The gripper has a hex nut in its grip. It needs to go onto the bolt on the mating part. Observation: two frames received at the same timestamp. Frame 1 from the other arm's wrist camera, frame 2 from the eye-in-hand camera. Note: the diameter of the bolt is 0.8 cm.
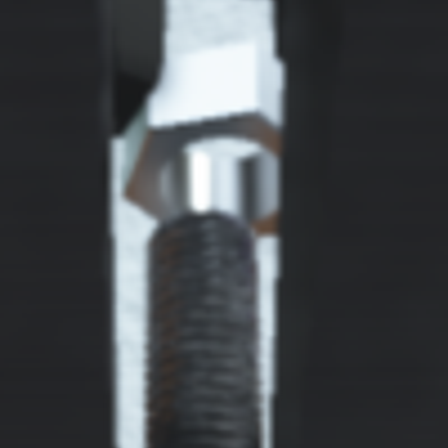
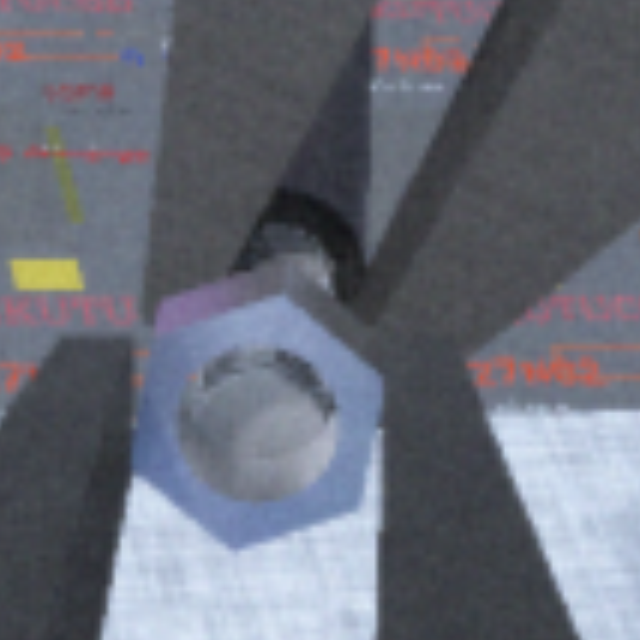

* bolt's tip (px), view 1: [202, 242]
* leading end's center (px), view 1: [223, 184]
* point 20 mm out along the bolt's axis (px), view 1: [200, 49]
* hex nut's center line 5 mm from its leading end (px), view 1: [223, 133]
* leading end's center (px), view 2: [262, 382]
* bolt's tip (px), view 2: [258, 437]
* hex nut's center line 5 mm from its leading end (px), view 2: [258, 413]
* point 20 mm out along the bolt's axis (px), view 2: [243, 574]
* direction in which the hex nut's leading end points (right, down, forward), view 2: [0.00, -0.18, 0.98]
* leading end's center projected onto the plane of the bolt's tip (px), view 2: [264, 369]
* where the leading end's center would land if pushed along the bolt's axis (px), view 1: [224, 206]
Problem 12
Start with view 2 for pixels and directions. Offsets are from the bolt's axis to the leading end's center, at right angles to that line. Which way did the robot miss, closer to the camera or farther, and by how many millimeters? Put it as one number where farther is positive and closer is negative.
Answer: -4.0 mm
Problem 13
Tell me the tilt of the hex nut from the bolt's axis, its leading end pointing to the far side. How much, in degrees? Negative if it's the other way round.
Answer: 0.1
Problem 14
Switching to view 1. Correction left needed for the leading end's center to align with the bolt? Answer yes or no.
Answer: yes
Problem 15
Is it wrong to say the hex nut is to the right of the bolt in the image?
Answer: No
